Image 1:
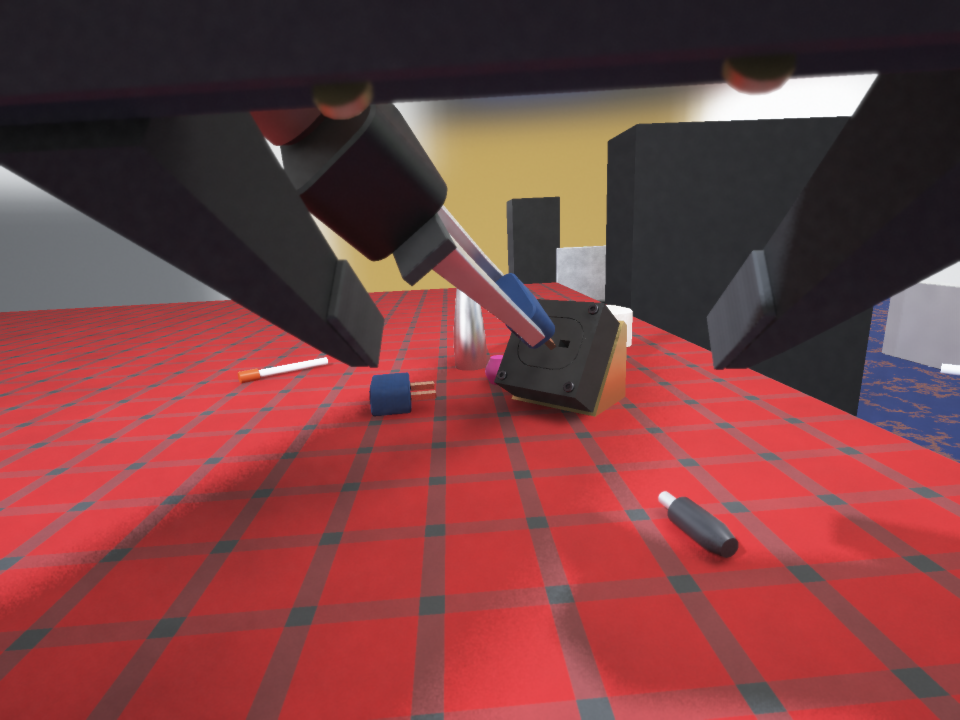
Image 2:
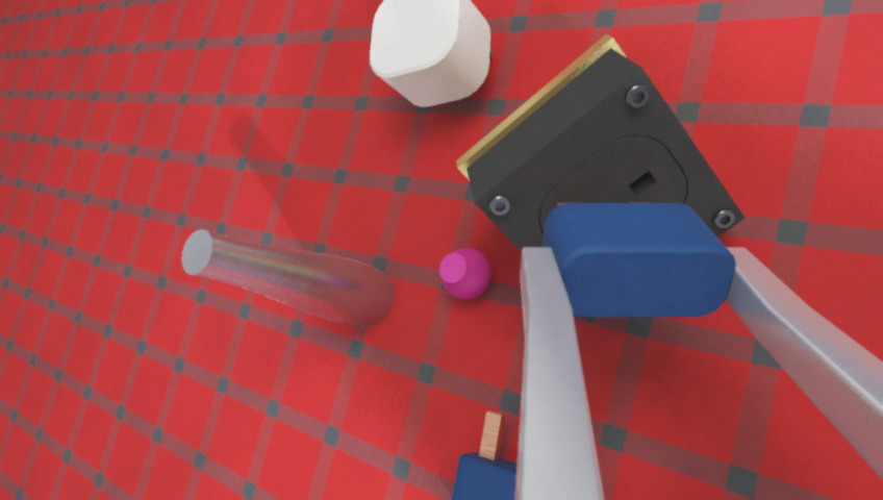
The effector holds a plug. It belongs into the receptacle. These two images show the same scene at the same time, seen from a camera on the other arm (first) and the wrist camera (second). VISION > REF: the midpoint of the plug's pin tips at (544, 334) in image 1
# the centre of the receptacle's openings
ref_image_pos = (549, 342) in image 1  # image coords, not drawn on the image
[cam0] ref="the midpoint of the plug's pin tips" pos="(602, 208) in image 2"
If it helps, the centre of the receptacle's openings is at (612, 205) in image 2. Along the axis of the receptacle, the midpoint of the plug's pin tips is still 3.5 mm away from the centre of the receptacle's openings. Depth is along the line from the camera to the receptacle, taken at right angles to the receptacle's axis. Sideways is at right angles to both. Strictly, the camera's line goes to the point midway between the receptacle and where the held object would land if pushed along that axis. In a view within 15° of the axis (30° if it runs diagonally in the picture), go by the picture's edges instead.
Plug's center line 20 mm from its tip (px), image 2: (619, 238)
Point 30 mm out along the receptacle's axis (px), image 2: (647, 253)
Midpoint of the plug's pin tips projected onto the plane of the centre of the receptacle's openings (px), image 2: (598, 203)
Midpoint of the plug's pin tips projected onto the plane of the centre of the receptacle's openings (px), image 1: (547, 336)
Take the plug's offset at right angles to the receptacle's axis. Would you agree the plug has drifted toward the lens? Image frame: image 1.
No
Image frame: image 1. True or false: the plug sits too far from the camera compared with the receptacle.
True
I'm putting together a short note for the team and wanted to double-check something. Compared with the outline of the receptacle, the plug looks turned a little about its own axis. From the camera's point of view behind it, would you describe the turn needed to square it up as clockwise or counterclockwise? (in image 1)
Counterclockwise
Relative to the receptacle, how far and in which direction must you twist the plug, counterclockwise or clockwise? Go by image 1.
Twist it 41° counterclockwise.
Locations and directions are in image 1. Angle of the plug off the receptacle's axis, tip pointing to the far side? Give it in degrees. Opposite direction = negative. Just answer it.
-3
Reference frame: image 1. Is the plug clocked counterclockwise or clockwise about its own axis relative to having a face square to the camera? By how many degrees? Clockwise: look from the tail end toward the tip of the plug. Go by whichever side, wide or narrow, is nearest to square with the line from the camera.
Clockwise, 9°
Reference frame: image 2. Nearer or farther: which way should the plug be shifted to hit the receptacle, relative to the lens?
Farther
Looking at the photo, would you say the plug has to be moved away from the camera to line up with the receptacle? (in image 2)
Yes
